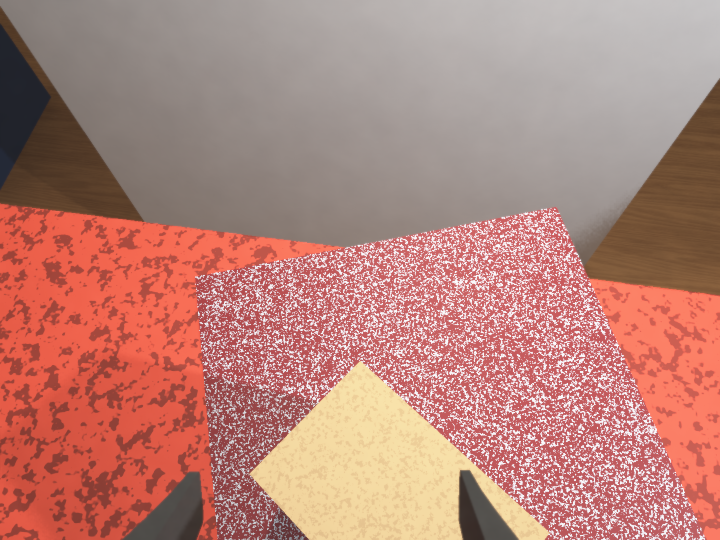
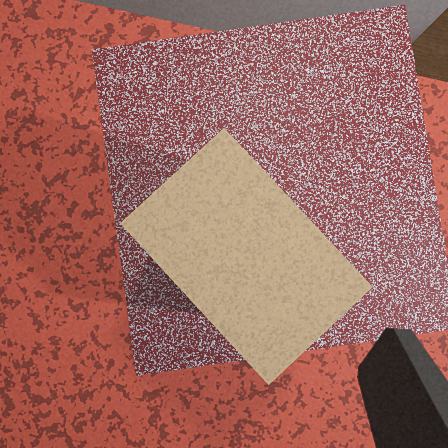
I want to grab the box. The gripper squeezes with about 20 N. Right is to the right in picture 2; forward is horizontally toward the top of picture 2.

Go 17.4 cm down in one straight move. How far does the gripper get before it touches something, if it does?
About 8.6 cm
